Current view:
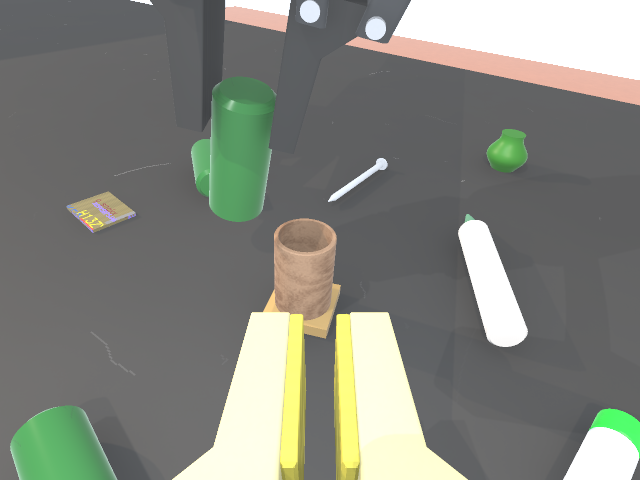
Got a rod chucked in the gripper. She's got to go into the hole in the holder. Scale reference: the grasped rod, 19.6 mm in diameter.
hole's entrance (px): (305, 235)
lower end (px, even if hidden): (236, 206)
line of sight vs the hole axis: 54°
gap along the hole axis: 10 mm
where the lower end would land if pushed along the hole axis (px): (237, 229)
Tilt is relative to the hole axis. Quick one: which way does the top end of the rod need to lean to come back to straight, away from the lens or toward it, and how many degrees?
Away from the lens, 11°
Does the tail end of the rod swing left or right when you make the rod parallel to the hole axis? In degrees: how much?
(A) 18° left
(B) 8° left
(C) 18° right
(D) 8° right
B
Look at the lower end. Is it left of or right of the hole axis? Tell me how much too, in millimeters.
26 mm left
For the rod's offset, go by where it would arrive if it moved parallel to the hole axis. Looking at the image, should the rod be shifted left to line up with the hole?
No
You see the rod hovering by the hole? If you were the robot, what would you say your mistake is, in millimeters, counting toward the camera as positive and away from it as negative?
-5 mm
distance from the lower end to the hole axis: 26 mm
